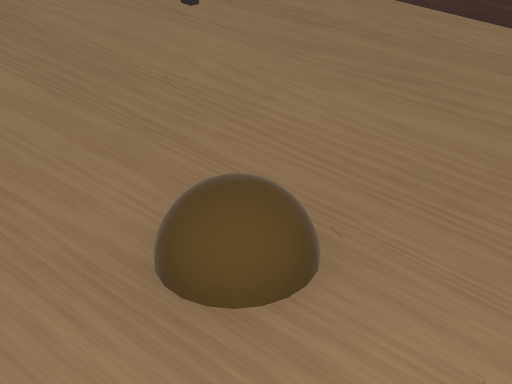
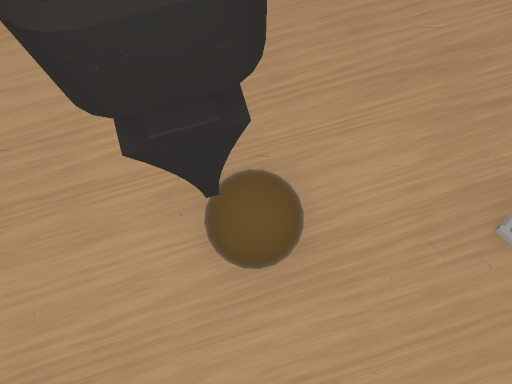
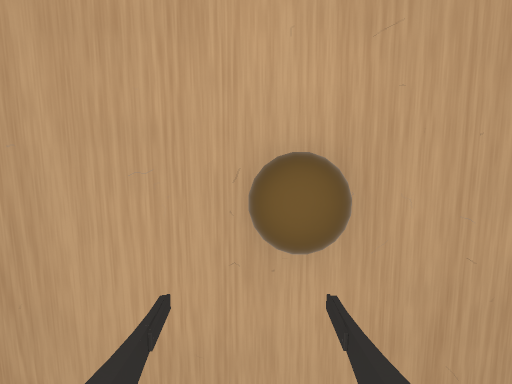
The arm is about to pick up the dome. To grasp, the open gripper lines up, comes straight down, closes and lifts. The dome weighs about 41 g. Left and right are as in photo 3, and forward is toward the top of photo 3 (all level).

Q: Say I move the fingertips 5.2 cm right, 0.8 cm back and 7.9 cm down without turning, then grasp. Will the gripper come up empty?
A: Yes

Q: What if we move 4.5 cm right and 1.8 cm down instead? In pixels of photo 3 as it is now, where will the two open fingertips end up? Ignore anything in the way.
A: (283, 281) and (420, 281)

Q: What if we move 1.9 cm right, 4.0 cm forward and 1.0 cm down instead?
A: (220, 195) and (371, 196)

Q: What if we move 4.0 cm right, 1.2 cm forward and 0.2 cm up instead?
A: (275, 273) and (433, 273)
